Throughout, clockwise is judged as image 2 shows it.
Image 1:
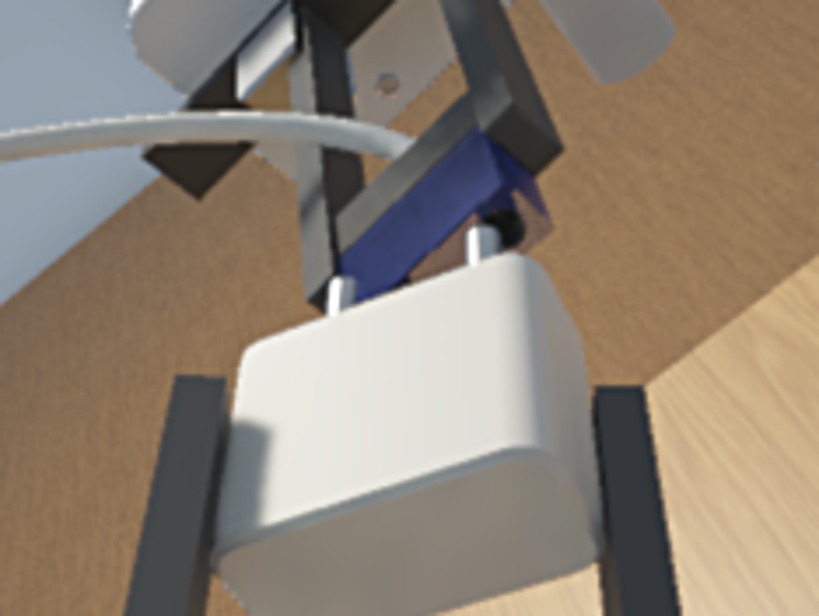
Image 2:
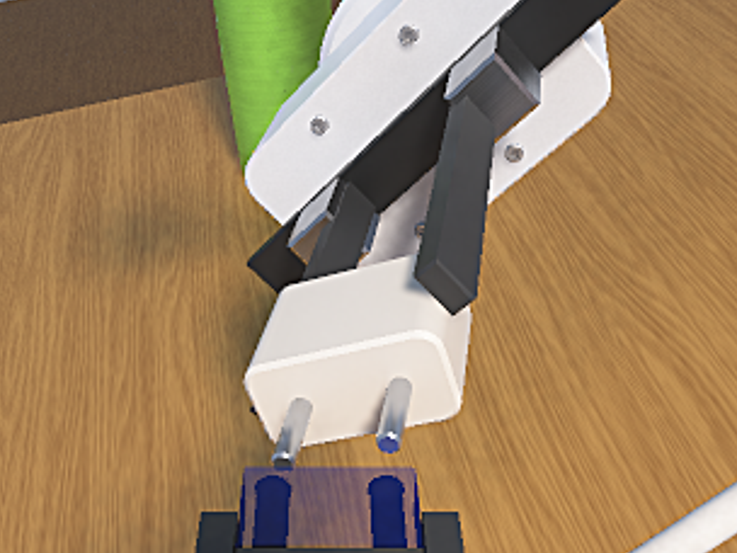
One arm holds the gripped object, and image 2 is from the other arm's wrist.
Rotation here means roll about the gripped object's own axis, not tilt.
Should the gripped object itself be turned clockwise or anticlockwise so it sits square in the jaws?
Anticlockwise
